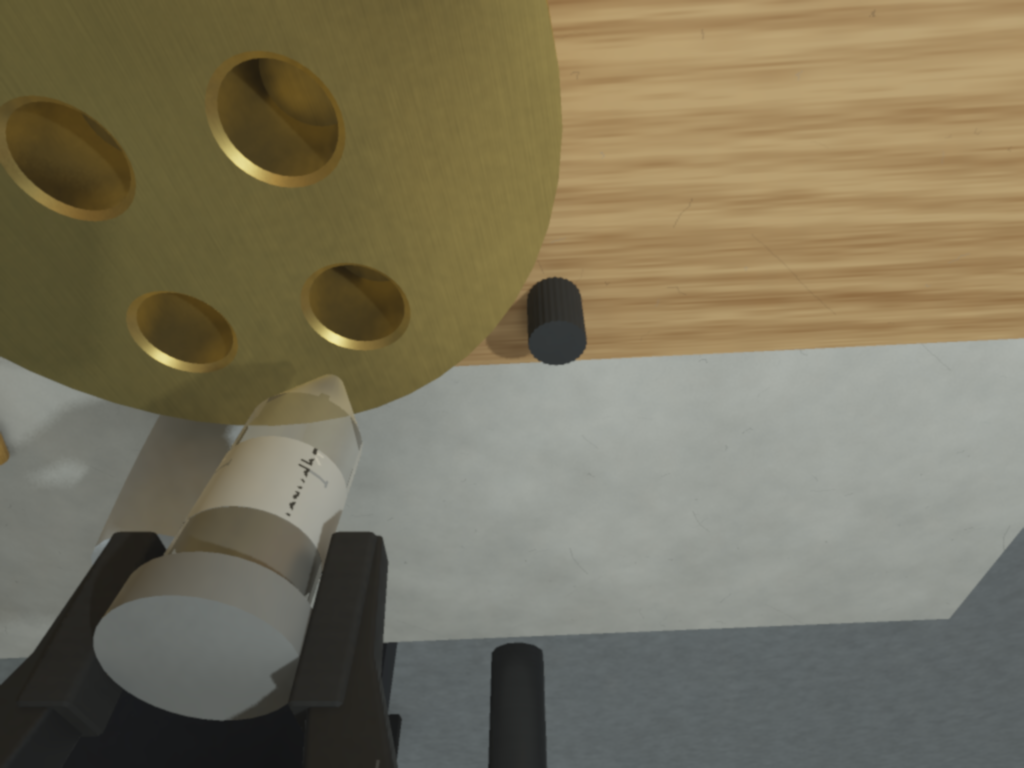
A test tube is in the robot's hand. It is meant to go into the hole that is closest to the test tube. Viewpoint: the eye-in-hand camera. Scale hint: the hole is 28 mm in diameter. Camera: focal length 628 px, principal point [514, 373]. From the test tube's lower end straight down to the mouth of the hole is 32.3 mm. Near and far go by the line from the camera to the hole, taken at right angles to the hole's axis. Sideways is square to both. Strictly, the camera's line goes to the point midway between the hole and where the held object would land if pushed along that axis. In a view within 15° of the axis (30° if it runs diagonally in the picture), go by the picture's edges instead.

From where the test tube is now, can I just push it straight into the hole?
No. Tilt the test tube's rear end 5° right and 10° farther from the camera, pivoting on its tip. Then guide it straight in.

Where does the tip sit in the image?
[331, 384]

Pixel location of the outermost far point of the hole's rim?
[345, 342]

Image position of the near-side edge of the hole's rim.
[367, 272]

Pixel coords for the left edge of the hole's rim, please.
[308, 294]

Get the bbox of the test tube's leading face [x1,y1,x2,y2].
[318, 374, 343, 395]

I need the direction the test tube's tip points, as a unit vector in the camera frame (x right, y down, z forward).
[0.00, -0.52, 0.85]

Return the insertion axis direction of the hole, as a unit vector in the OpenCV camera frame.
[0.00, -0.68, 0.73]

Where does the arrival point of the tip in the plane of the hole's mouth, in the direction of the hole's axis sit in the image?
[354, 308]

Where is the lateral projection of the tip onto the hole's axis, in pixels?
[332, 385]

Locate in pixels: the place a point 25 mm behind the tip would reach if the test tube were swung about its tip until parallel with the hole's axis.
[307, 460]

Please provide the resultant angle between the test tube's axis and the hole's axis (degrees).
11
